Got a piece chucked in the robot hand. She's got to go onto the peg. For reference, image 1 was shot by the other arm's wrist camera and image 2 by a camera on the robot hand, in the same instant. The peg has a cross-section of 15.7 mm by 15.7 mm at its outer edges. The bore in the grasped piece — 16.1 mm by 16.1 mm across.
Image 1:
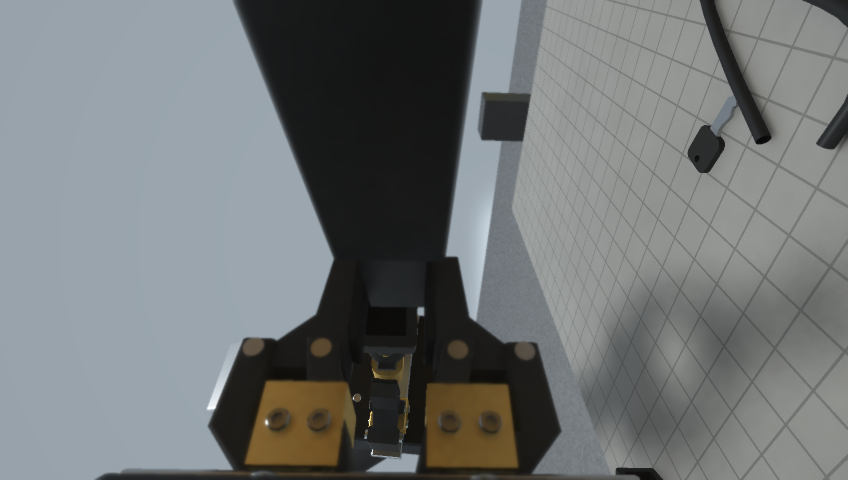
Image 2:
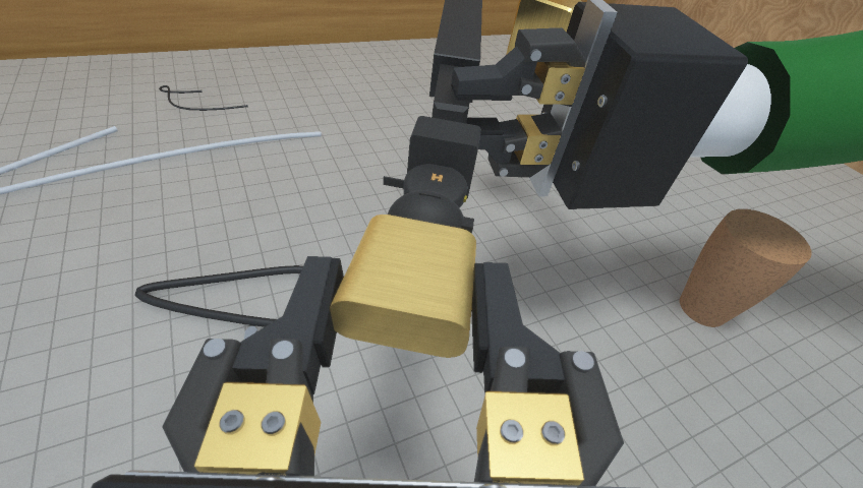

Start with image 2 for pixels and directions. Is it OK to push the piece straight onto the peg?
Not yet. Tilt the piece's back end 4.2° to the right and 2.1° away from the viewer, pivoting on its leading end. Shift the piece 6.1 mm away from the viewer. Then slide it straight on.
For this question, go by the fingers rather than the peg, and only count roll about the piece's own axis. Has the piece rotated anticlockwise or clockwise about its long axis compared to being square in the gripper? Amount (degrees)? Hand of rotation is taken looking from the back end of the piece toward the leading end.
Clockwise, 4.9°
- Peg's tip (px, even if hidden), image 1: [398, 284]
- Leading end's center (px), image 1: [384, 313]
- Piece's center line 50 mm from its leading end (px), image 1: [388, 338]
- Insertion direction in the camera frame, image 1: [0.02, -0.46, -0.89]
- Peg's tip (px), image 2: [448, 122]
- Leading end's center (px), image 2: [445, 148]
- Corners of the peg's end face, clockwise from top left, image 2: [437, 108], [463, 112], [459, 135], [434, 132]
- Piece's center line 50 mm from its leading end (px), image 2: [423, 232]
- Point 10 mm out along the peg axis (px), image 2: [447, 134]
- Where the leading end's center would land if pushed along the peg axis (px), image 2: [450, 110]
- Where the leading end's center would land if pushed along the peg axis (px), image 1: [379, 283]
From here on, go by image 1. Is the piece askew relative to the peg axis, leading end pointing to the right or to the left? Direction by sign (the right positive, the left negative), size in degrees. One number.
1.2
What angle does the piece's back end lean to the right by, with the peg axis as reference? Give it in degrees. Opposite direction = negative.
-1.2
